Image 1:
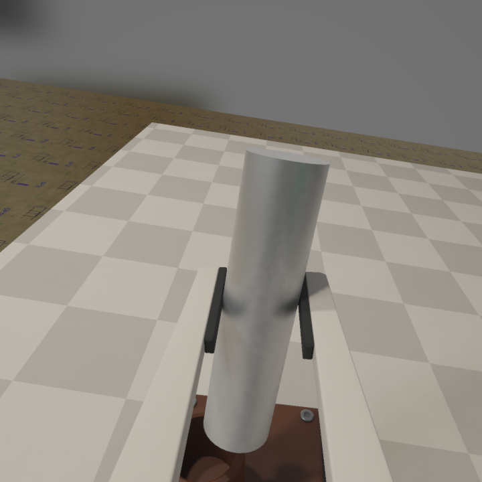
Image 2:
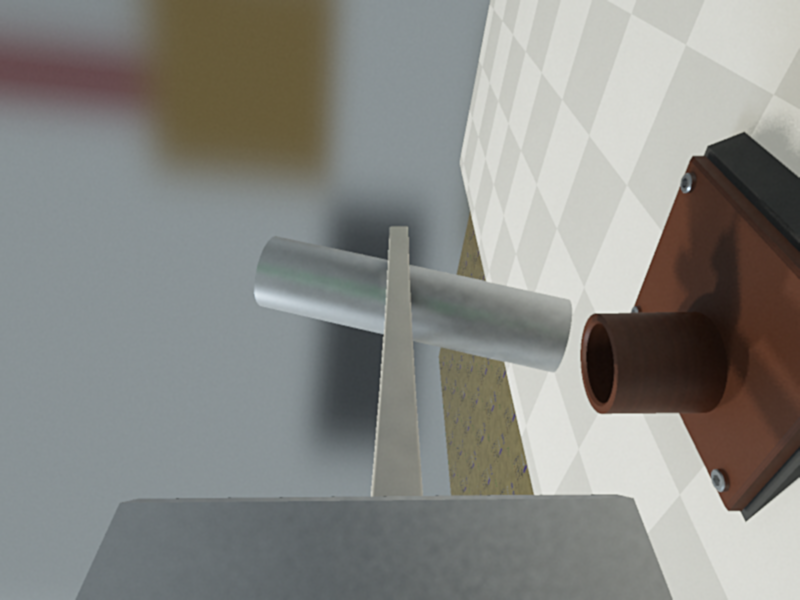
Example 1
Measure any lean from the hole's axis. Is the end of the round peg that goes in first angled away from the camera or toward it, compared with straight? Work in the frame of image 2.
toward
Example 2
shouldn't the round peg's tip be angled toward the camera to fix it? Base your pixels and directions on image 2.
no
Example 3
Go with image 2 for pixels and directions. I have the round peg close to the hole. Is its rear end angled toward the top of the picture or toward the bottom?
Top
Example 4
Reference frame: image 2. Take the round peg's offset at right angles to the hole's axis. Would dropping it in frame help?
Yes
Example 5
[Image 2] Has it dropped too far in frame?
No
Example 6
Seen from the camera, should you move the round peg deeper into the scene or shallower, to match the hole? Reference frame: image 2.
Deeper
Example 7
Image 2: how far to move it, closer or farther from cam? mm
farther, 7.8 mm
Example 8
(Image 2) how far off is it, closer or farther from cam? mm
closer, 7.8 mm
